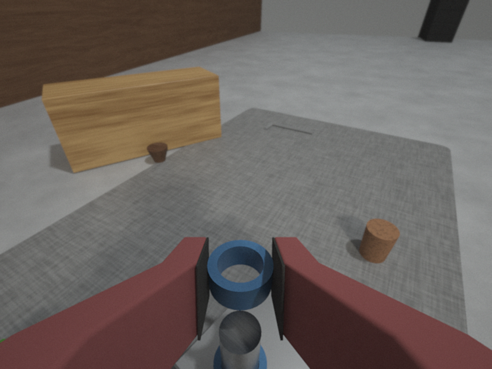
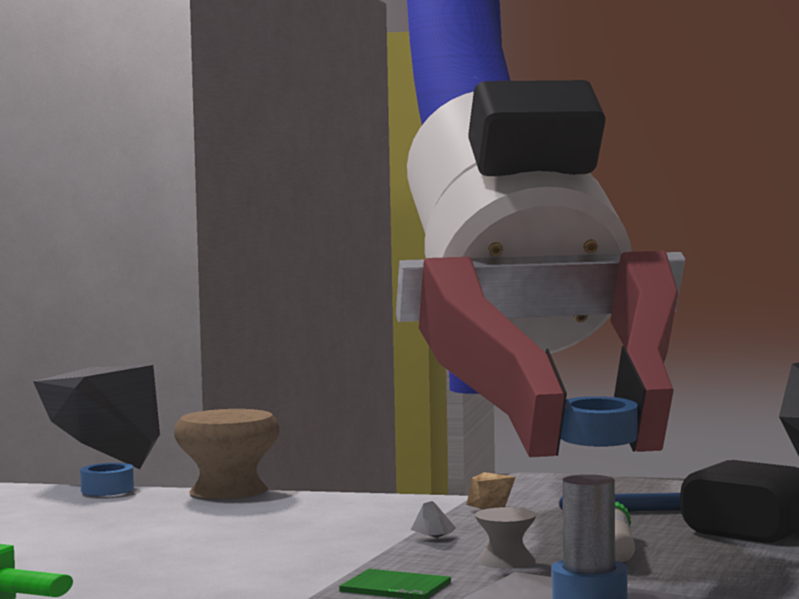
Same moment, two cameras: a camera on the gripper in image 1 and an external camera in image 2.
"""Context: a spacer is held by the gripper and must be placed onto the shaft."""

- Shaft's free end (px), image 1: (240, 331)
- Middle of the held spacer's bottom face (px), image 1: (240, 281)
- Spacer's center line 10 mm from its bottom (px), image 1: (240, 263)
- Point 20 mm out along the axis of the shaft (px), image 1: (240, 302)
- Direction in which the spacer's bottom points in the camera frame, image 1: [0.00, 0.85, 0.53]
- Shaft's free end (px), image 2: (588, 479)
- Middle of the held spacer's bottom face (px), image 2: (597, 437)
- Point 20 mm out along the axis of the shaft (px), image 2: (587, 417)
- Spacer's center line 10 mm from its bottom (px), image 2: (598, 405)
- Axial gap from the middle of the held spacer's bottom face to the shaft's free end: 15.5 mm
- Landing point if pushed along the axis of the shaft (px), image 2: (598, 486)
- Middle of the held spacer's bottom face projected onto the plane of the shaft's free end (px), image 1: (240, 303)
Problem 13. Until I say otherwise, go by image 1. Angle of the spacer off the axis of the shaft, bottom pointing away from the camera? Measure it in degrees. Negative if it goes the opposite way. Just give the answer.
-4
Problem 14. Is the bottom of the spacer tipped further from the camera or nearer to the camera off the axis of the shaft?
Nearer
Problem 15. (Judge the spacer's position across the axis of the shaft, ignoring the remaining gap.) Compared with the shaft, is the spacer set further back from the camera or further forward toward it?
Further back
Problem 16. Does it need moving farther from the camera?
No.
